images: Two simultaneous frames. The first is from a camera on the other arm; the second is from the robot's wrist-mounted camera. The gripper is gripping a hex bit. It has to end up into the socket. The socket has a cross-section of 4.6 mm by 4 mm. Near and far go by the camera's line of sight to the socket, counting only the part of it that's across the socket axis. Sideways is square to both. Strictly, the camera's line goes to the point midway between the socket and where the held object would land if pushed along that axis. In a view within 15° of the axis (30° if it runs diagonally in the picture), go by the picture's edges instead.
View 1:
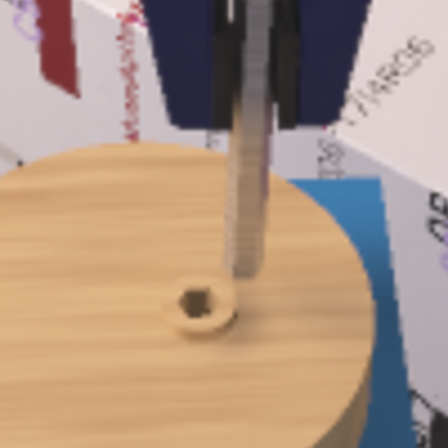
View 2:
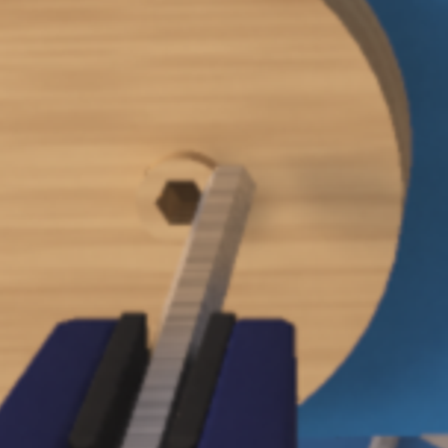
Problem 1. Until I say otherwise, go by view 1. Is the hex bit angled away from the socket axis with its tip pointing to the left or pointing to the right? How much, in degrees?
Left, 2 degrees

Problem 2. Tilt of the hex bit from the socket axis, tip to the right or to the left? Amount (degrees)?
Left, 2 degrees

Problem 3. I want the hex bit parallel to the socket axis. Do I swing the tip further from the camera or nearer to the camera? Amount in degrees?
Nearer, 5 degrees

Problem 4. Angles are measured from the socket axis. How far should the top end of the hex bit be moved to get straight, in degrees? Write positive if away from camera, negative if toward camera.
+5°

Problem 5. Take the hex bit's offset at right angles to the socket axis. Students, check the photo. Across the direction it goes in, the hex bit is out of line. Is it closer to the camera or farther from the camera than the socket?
Farther

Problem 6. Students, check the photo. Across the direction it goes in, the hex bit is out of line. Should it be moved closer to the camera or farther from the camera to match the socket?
Closer

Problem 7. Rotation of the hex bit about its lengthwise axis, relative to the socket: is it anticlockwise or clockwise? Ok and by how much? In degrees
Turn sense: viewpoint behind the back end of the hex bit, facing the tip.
Clockwise, 1 degree

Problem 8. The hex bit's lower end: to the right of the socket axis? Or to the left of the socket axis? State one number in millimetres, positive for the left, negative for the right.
-4.7

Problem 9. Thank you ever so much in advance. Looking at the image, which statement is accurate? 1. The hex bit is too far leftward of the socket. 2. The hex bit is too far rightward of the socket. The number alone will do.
2
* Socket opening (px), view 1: x=198, y=302
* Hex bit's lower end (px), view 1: x=242, y=267
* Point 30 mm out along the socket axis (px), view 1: x=192, y=97
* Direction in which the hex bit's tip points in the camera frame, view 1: [-0.08, 0.52, 0.85]
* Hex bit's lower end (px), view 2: x=231, y=183
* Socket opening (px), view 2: x=181, y=202
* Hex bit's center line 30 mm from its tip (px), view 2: x=167, y=391
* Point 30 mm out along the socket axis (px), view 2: x=89, y=375
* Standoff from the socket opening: 2.4 mm
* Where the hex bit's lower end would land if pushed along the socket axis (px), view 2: x=236, y=173
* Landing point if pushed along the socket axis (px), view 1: x=242, y=282
